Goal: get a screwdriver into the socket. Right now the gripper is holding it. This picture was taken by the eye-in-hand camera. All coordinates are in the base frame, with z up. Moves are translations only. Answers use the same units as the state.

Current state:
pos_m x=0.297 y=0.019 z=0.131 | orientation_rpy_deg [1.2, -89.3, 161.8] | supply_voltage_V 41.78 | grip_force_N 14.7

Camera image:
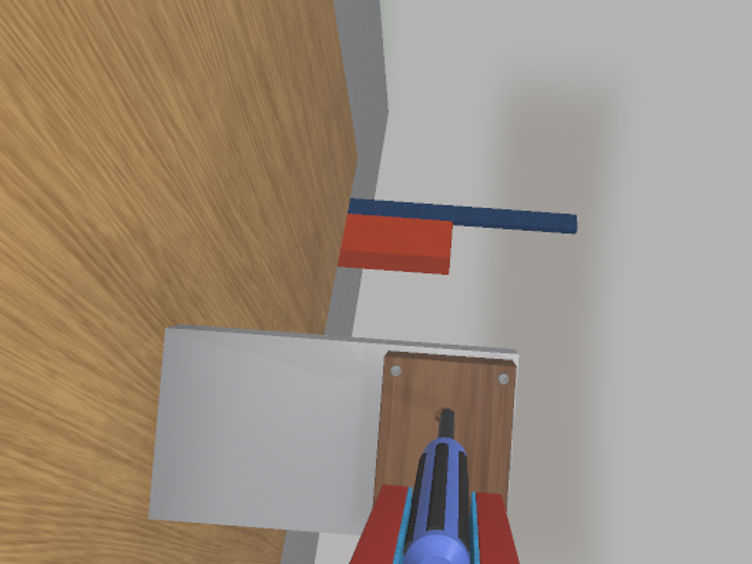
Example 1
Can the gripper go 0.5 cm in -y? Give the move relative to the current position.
x=0.000 y=-0.005 z=0.000
